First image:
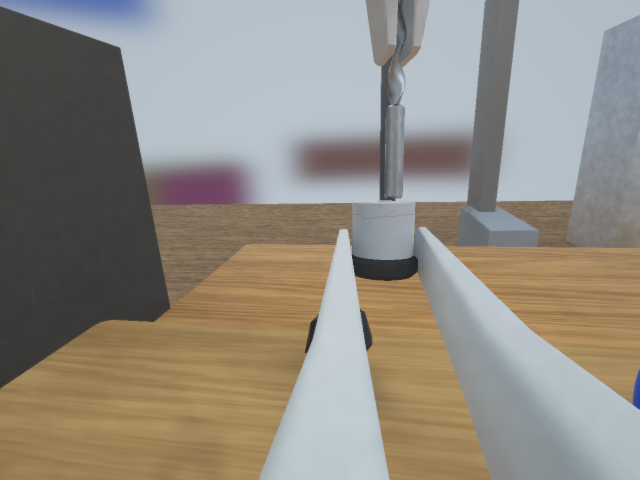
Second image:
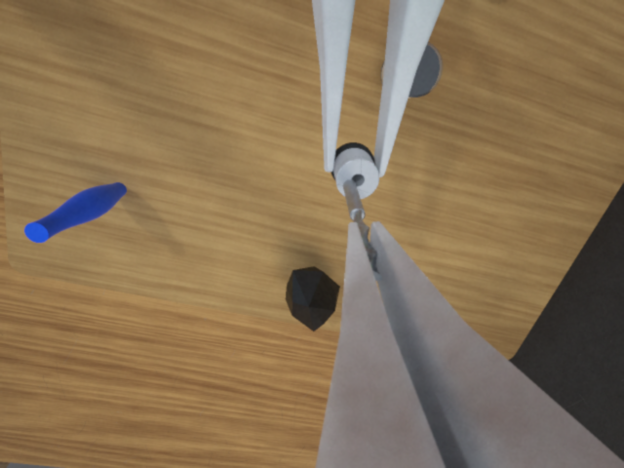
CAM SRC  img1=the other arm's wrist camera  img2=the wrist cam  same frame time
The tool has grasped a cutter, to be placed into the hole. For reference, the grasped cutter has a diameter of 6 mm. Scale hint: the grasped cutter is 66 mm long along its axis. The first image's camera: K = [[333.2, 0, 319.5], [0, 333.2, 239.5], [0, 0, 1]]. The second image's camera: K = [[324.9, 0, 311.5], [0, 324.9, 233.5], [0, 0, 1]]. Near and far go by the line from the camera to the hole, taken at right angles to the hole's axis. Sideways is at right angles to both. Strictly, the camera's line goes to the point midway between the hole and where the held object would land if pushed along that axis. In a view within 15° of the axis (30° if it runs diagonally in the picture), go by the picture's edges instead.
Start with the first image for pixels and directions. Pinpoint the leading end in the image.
(393, 198)
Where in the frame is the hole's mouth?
(383, 201)
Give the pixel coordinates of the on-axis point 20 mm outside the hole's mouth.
(384, 138)
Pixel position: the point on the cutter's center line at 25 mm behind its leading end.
(395, 121)
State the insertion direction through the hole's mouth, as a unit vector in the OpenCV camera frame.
[0.00, 0.99, 0.14]
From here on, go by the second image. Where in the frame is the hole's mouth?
(357, 180)
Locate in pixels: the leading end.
(349, 185)
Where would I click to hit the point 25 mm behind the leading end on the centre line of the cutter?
(356, 210)
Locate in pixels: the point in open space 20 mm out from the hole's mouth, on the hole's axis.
(364, 198)
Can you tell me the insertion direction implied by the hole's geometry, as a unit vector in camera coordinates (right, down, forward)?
[-0.02, -0.51, 0.86]
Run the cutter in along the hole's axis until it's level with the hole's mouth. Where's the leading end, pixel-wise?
(349, 184)
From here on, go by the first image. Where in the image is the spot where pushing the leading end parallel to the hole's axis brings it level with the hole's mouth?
(393, 201)
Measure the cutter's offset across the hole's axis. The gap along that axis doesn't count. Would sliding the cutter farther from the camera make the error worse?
Yes
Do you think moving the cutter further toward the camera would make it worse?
No
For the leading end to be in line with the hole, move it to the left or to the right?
left
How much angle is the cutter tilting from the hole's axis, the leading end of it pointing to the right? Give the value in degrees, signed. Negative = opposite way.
0
